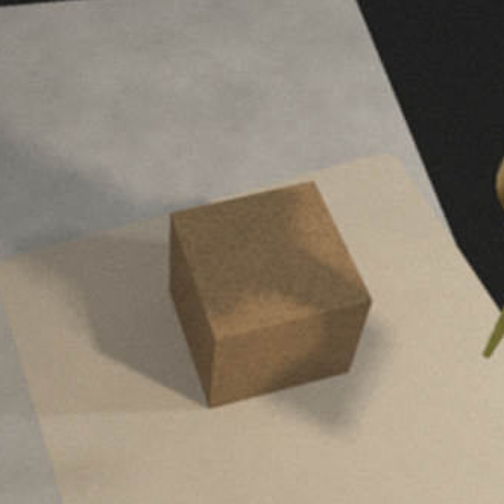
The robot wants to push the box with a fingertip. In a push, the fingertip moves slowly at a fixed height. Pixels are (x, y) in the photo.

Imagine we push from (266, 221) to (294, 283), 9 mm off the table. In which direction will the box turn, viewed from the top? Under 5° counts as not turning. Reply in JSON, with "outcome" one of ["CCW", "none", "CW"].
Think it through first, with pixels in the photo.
In the photo, it goes mostly down.
The center of mass is at (261, 294). Projected to the push's height, it's at (257, 323).
The push's line passes right of the center of mass.
Pushing down, right of the center of mass, turns it clockwise.
Answer: {"outcome": "CW"}
